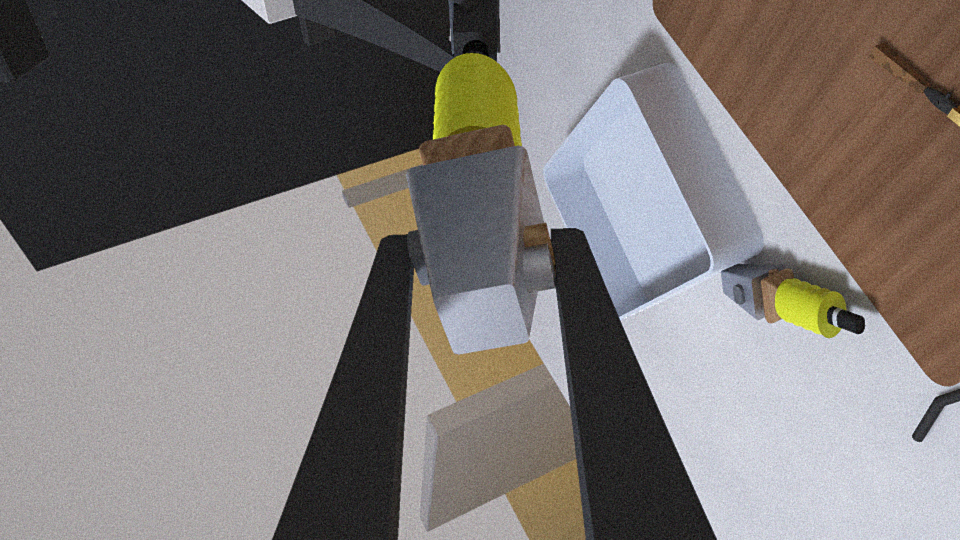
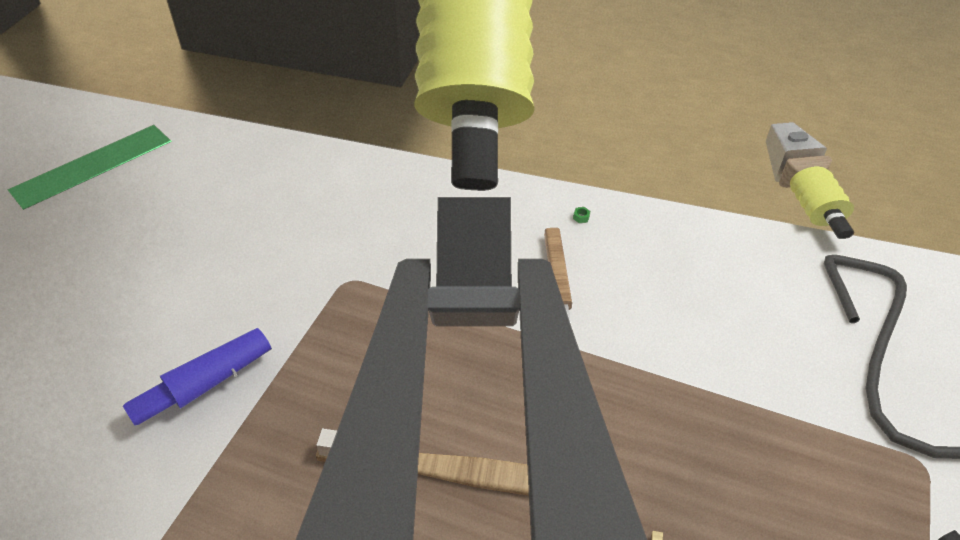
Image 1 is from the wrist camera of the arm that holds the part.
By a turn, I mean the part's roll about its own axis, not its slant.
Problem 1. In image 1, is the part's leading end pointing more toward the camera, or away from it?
away

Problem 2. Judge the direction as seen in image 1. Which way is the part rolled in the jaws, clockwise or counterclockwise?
counterclockwise
